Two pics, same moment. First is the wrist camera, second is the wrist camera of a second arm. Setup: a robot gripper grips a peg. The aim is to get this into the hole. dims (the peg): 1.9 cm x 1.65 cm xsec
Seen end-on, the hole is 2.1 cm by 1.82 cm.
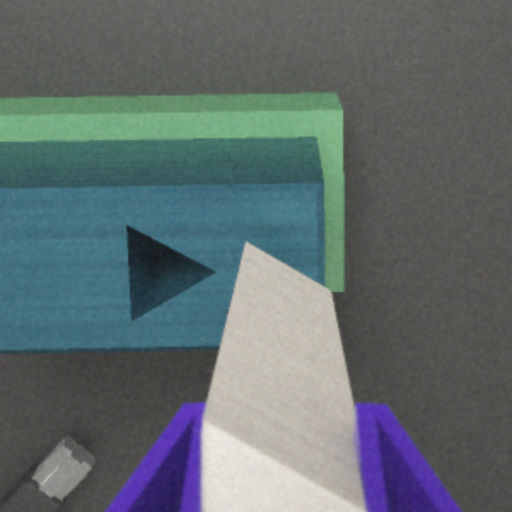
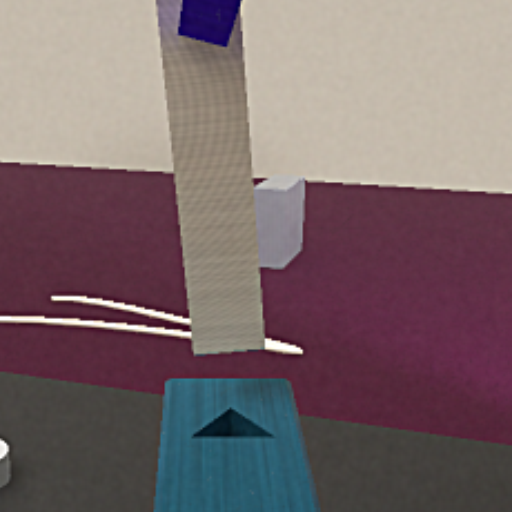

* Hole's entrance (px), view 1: [158, 273]
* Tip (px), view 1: [274, 289]
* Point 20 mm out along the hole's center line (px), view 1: [143, 306]
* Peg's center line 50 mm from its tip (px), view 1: [269, 369]
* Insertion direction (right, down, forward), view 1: [-0.02, -0.19, 0.98]
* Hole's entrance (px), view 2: [232, 426]
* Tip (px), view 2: [229, 346]
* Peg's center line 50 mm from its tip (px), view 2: [212, 156]
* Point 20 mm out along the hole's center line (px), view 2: [234, 352]
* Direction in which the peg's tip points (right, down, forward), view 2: [0.11, 0.91, 0.40]
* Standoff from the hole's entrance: 13 mm
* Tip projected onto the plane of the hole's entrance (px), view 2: [228, 390]
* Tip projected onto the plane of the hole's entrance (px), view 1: [275, 269]
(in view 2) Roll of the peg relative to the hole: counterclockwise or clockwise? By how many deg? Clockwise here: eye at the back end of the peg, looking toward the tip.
Clockwise, 2°
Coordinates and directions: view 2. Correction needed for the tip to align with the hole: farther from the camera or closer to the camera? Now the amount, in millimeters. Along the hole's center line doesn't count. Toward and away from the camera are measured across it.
Closer, 24 mm
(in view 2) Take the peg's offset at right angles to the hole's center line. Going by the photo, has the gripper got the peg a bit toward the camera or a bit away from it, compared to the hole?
A bit away from the camera, 24 mm.
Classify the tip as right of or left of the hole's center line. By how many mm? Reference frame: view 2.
Left, 1 mm
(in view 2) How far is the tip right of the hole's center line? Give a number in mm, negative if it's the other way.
-1
